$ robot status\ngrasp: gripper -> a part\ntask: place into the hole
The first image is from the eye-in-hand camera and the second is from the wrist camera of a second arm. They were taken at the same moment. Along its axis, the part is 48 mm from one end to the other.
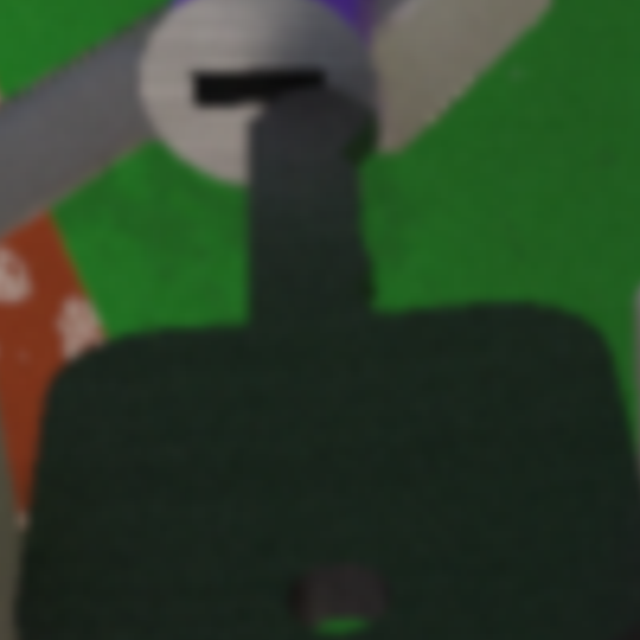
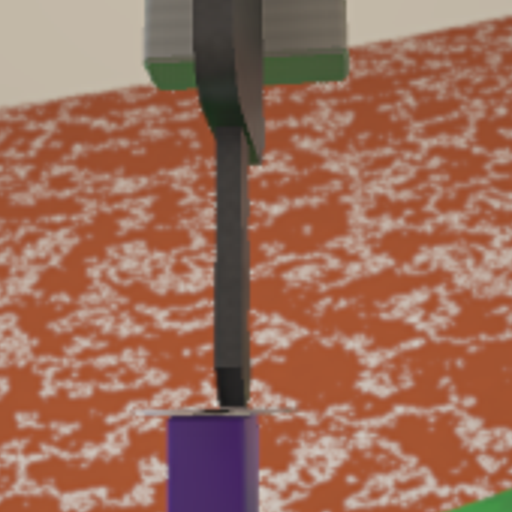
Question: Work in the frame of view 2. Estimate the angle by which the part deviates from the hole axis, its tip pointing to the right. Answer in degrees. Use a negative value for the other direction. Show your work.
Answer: Tip at (233, 407)
30 mm back along its center line: (232, 65)
If it were straight, that would be at (226, 53)
The difference has a component of 6.6 px to the right
At about 11.44 px/mm, that's 6.6 / 11.44 = 0.6 mm
Its rear end leans asin(0.6 / 30) = 1° that way, so its tip points to the left
Final answer: -1
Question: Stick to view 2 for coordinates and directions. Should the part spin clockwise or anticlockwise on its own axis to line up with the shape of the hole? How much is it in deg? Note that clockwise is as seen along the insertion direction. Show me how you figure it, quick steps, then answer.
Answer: Across its tip, its midline runs from (219, 407) to (247, 407)
Matched to the hole, that would run from (219, 407) to (247, 407)
So it's rolled about 0°
Final answer: 0°
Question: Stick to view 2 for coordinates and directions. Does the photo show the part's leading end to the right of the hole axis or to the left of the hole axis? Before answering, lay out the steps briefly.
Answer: Tip at (233, 407), hole at (214, 412)
Gap along the axis ≈ 0.2 mm
Pushed straight in, it lands at (233, 410)
Its miss has a component of 18.8 px to the right
Scale that way ≈ 12.75 px/mm
Offset = 18.8 / 12.75 = 1.5 mm
Final answer: right
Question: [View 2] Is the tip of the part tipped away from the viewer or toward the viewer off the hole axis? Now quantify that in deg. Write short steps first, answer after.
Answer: Tip at (233, 407)
30 mm back along its center line: (232, 65)
If it were straight, that would be at (226, 53)
The difference has a component of 10.4 px away from the viewer
At about 3.22 px/mm, that's 10.4 / 3.22 = 3.2 mm
Its rear end leans asin(3.2 / 30) = 6° that way, so its tip points toward the viewer
Final answer: toward, 6°
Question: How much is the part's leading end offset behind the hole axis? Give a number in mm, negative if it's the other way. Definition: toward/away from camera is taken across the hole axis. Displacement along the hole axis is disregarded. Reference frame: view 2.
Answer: 2.8
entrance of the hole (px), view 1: (258, 87)
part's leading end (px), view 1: (314, 104)
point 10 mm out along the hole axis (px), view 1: (237, 180)
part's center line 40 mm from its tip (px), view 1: (339, 578)
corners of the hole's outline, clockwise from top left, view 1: (189, 69), (324, 65), (328, 104), (194, 107)
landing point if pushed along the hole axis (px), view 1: (314, 102)
